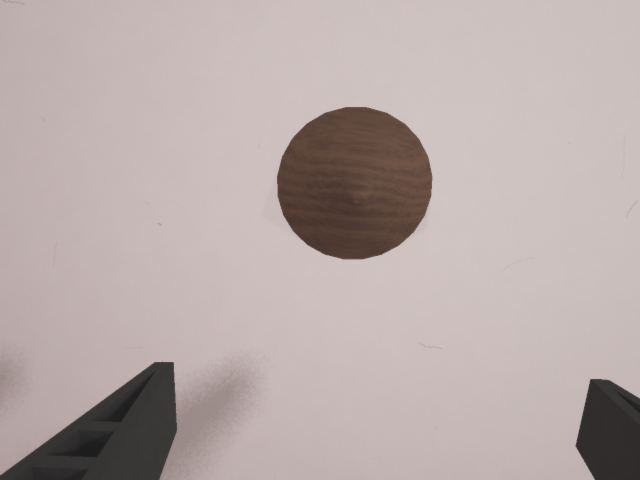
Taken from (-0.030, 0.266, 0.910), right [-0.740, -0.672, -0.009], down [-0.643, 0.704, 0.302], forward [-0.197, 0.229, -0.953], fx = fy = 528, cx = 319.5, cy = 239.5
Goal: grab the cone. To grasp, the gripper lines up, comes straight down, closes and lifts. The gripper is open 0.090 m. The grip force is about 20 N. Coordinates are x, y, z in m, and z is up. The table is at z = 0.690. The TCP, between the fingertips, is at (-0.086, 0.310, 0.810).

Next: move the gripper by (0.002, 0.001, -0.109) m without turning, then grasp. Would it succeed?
No

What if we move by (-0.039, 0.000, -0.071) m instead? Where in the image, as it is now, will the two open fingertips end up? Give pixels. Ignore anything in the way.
(313, 344) and (559, 354)

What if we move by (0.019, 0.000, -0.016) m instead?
(129, 310) and (500, 325)

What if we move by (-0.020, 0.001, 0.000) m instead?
(243, 452) and (635, 467)
